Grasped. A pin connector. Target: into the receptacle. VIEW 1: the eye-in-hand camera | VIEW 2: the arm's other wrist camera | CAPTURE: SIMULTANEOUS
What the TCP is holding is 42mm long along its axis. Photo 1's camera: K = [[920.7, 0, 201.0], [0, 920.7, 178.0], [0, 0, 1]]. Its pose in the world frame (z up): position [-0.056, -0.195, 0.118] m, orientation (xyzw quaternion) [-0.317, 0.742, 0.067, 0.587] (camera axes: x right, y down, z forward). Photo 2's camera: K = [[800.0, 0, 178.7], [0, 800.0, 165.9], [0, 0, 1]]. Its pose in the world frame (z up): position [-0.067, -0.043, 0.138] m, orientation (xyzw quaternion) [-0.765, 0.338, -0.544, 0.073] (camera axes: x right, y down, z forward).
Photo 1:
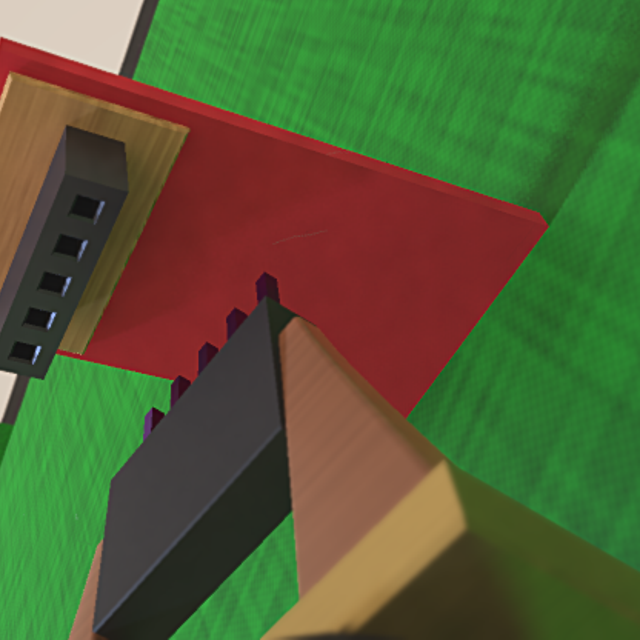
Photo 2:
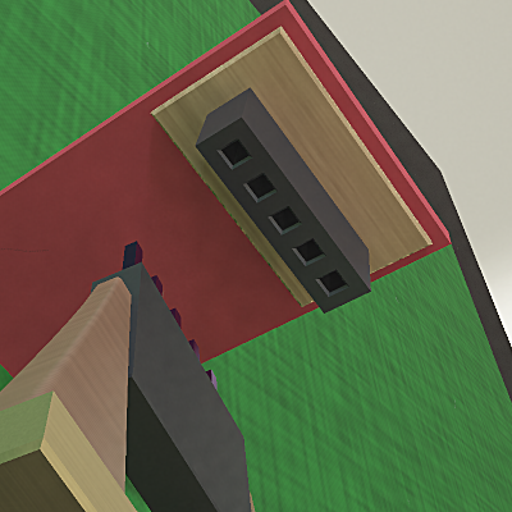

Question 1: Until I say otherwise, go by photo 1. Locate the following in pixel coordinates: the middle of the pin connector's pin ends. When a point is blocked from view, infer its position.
(208, 350)

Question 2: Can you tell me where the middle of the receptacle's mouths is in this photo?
(53, 284)

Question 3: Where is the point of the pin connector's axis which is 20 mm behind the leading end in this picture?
(209, 432)

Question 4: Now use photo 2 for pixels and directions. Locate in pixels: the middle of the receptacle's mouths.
(285, 220)

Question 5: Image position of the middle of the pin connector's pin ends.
(172, 314)

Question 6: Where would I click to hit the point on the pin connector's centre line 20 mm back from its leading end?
(171, 386)

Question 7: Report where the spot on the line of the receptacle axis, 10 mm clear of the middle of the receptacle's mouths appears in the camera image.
(281, 249)

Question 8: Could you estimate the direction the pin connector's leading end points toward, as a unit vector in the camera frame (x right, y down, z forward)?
[0.00, -0.42, 0.91]

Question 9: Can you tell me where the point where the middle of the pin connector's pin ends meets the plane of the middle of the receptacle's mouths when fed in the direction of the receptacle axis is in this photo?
(181, 286)

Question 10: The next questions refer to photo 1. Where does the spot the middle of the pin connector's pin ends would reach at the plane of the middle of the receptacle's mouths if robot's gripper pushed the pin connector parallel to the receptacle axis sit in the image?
(202, 312)

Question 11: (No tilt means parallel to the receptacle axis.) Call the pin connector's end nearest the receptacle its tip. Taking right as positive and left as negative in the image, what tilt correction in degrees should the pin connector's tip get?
-6°

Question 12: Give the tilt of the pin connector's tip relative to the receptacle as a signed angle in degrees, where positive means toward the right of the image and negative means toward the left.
+6°

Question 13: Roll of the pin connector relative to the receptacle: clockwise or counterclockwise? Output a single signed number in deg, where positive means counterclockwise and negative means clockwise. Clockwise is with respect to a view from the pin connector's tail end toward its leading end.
-12

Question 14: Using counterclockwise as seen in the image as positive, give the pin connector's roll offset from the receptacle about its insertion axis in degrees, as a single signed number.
-12

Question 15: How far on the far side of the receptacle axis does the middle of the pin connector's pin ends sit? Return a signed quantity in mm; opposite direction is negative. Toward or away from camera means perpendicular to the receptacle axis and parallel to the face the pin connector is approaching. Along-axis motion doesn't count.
9

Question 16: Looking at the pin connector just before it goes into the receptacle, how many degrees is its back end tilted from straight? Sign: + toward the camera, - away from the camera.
+8°

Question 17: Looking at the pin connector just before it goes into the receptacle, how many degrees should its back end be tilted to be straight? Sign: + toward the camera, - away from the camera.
-8°
